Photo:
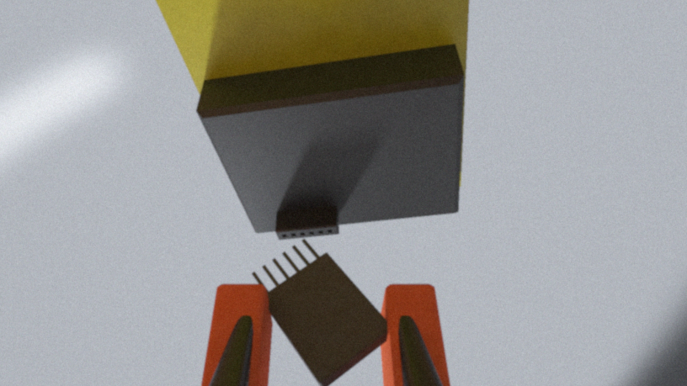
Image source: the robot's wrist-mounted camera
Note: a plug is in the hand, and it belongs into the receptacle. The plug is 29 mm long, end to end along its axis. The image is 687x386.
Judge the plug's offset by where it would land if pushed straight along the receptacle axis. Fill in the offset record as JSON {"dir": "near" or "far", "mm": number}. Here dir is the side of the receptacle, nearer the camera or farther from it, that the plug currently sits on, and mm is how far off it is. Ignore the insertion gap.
{"dir": "near", "mm": 21}
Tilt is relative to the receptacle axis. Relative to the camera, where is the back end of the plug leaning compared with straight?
Toward the camera
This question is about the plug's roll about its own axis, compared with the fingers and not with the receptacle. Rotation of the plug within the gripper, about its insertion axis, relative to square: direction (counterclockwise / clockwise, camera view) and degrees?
counterclockwise, 11.9°
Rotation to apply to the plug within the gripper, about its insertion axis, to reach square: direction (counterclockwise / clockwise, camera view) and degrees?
clockwise, 11.9°
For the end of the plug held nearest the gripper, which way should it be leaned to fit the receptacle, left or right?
left
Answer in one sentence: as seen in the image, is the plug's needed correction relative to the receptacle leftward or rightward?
Its needed correction is rightward.
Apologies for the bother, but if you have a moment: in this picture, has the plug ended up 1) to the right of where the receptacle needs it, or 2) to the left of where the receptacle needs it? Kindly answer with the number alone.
2
